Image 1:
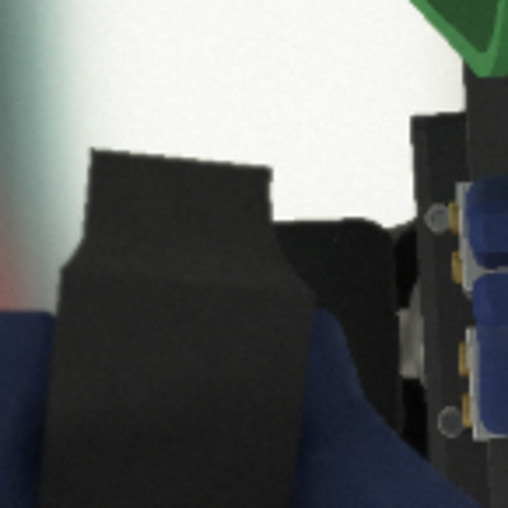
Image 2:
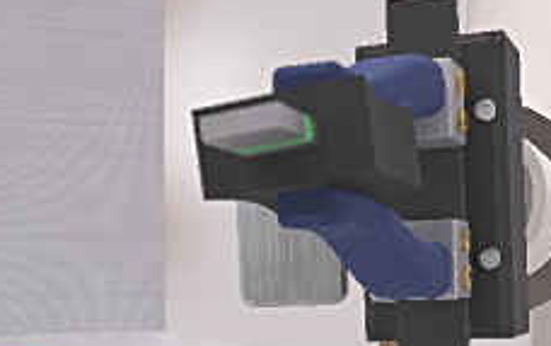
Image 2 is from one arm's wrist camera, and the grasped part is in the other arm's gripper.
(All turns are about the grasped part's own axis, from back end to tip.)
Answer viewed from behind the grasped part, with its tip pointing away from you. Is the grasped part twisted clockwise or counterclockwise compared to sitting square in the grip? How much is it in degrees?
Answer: 6 deg clockwise
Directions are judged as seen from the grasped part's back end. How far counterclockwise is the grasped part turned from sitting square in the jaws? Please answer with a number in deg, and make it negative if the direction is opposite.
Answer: -6
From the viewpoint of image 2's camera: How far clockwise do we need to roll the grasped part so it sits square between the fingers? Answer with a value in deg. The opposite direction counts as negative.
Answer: 6
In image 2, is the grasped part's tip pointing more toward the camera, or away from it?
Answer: toward
